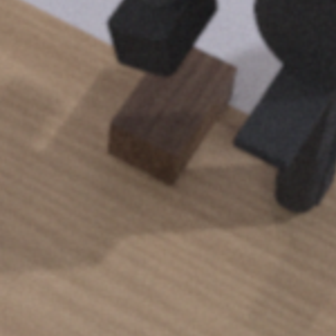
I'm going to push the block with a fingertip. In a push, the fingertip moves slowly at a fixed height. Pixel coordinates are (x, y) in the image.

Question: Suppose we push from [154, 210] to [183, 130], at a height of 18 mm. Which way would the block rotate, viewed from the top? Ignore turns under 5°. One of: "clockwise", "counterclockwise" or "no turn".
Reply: counterclockwise

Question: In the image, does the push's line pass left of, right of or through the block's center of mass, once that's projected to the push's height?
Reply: Right of it

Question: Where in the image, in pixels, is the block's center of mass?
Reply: [172, 110]
